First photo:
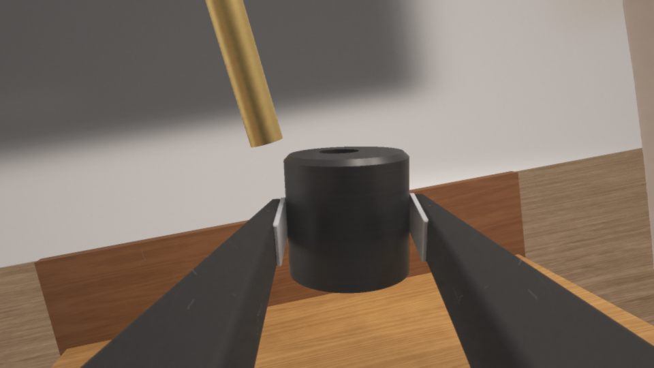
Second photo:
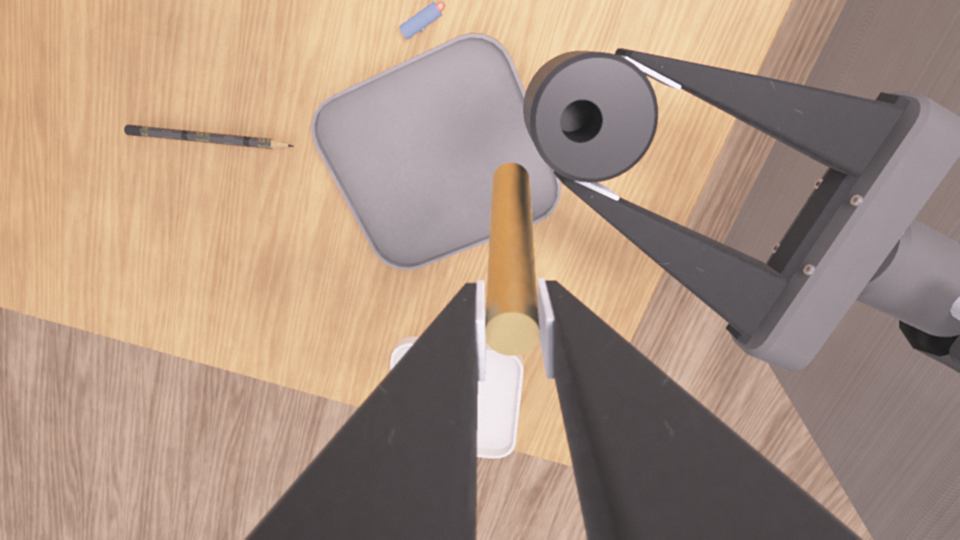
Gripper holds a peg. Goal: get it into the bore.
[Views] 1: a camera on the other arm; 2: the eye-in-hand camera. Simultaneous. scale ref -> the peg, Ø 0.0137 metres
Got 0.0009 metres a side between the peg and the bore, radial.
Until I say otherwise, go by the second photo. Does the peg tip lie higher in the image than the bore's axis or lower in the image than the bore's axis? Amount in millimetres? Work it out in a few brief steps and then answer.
Tip at (511, 179), bore at (581, 121)
Gap along the axis ≈ 3.2 mm
Pushed straight in, it lands at (510, 178)
Its miss has a component of 56.9 px down in the image
Scale that way ≈ 2.75 px/mm
Offset = 56.9 / 2.75 = 20.7 mm
=> lower, 20.7 mm
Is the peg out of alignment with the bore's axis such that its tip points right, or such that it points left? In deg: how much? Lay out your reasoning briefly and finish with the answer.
Tip at (511, 179)
50 mm back along its center line: (511, 249)
If it were straight, that would be at (517, 214)
The difference has a component of 5.6 px left
At about 3.37 px/mm, that's 5.6 / 3.37 = 1.7 mm
Its back end leans asin(1.7 / 50) = 2° that way, so its tip points right
=> right, 2 degrees
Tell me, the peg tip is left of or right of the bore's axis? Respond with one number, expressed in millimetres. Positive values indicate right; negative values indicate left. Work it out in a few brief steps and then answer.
Tip at (511, 179), bore at (581, 121)
Gap along the axis ≈ 3.2 mm
Pushed straight in, it lands at (510, 178)
Its miss has a component of 68.9 px left
Scale that way ≈ 2.74 px/mm
Offset = 68.9 / 2.74 = 25.1 mm
=> -25.1
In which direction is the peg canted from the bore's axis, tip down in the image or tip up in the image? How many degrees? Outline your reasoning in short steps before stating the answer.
Tip at (511, 179)
50 mm back along its center line: (511, 249)
If it were straight, that would be at (517, 214)
The difference has a component of 36.9 px down in the image
At about 3.24 px/mm, that's 36.9 / 3.24 = 11.4 mm
Its back end leans asin(11.4 / 50) = 13° that way, so its tip points up in the image
=> up, 13 degrees
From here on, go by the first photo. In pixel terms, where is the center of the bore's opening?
(339, 151)
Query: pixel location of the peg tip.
(266, 142)
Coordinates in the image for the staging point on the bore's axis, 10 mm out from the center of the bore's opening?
(338, 124)
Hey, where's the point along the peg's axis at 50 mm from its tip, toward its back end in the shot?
(229, 17)
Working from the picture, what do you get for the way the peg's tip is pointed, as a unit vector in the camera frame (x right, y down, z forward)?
[0.26, 0.94, 0.24]
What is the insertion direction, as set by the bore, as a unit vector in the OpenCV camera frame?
[0.04, 0.98, 0.18]
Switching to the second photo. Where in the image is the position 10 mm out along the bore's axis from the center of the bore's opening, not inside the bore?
(585, 124)
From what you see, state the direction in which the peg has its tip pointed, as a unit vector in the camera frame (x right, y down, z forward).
[0.04, -0.54, 0.84]
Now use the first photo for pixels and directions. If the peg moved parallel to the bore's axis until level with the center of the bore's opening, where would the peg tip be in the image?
(267, 150)
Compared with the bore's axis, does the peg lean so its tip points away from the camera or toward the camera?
away
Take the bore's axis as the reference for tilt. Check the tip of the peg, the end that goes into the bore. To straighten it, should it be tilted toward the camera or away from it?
Toward the camera
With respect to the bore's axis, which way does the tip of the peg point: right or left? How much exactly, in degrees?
right, 13 degrees
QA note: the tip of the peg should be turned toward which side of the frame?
Left
